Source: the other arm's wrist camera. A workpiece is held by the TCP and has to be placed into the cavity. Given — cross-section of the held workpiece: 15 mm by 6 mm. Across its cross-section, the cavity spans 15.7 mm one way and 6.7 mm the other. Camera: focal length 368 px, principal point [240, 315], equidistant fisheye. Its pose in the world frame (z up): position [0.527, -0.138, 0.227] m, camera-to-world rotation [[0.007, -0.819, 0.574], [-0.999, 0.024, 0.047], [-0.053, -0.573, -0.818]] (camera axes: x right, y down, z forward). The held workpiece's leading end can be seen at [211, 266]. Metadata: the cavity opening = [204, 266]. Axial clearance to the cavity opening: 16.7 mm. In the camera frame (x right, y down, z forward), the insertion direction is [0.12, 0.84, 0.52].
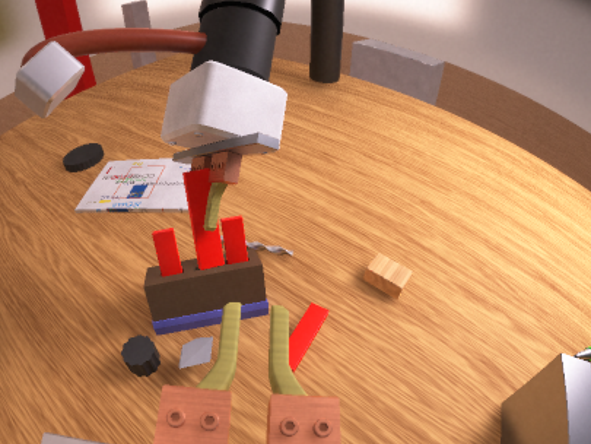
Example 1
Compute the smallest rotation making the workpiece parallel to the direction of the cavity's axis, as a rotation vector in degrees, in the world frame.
[1, -8, 0]

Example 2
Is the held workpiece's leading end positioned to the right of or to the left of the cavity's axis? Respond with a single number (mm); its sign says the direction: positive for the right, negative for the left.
4.6

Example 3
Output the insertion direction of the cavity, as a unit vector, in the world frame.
[-0.39, -0.08, -0.92]

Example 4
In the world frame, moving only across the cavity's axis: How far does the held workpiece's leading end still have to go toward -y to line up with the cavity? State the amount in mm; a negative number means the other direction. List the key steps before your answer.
Move to the right ≈ -4.6 mm, along [0.19, -0.98, 0.00]
Move away from the viewer ≈ 41.6 mm, along [0.90, 0.18, -0.40]
y: -4.6 × -0.98 + 41.6 × 0.18 = 12.0 mm
=> -12.0

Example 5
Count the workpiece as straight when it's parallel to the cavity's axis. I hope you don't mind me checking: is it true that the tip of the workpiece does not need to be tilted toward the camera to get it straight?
Yes

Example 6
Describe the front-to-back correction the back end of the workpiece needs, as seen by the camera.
Leaning toward the camera

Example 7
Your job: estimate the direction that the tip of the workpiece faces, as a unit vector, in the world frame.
[-0.51, -0.09, -0.86]

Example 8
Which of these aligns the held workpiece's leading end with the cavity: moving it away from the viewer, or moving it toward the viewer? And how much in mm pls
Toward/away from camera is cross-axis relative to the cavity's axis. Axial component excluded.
Can't tell exactly from this view: probably between 39.0 mm away and 51.0 mm away. I'd look again from closer, or from another side.

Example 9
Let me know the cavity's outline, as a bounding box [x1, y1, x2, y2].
[193, 262, 215, 270]

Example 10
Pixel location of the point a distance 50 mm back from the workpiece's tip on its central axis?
[198, 184]

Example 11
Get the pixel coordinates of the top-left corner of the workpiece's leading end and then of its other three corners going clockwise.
[199, 268], [221, 263], [223, 265], [201, 270]

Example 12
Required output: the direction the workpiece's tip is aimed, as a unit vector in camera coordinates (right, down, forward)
[0.13, 0.90, 0.41]

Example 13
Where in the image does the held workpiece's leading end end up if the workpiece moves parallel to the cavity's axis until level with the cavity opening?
[216, 291]
